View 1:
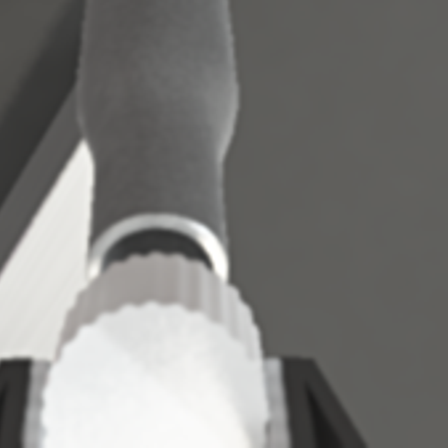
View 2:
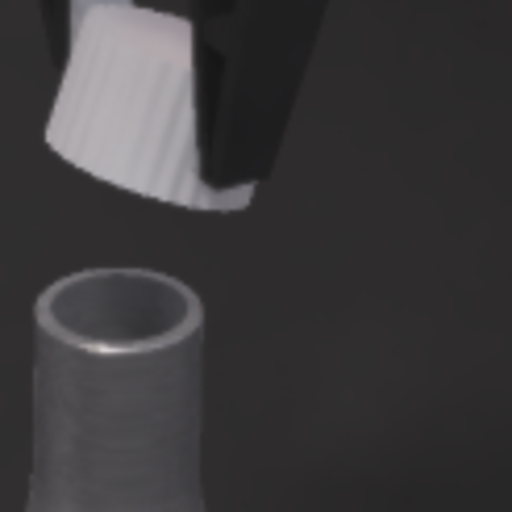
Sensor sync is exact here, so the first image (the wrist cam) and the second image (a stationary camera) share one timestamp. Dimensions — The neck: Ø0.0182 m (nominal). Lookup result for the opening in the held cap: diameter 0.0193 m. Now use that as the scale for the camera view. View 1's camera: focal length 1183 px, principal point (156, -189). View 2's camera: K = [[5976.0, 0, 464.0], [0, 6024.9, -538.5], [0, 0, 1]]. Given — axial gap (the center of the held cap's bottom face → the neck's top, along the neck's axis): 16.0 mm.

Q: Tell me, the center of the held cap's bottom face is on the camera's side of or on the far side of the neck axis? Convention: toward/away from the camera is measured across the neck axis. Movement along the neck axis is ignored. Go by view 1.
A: camera's side
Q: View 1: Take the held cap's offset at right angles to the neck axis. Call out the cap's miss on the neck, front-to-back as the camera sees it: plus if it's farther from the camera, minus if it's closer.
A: -3.0 mm
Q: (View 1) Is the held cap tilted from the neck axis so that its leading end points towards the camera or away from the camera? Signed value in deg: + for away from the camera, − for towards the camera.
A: +22
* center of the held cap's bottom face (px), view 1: (159, 354)
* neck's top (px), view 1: (157, 274)
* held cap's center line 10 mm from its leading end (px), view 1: (156, 397)
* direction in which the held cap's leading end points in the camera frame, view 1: [0.03, 0.01, 1.00]
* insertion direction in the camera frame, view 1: [0.00, -0.35, 0.94]
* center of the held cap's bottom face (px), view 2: (147, 168)
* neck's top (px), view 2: (119, 307)
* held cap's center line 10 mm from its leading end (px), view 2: (176, 80)
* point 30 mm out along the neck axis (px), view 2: (123, 55)
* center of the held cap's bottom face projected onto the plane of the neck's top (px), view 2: (144, 301)
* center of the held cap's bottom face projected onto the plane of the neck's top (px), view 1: (158, 255)
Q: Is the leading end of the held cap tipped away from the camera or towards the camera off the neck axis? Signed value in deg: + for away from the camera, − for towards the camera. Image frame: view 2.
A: -13
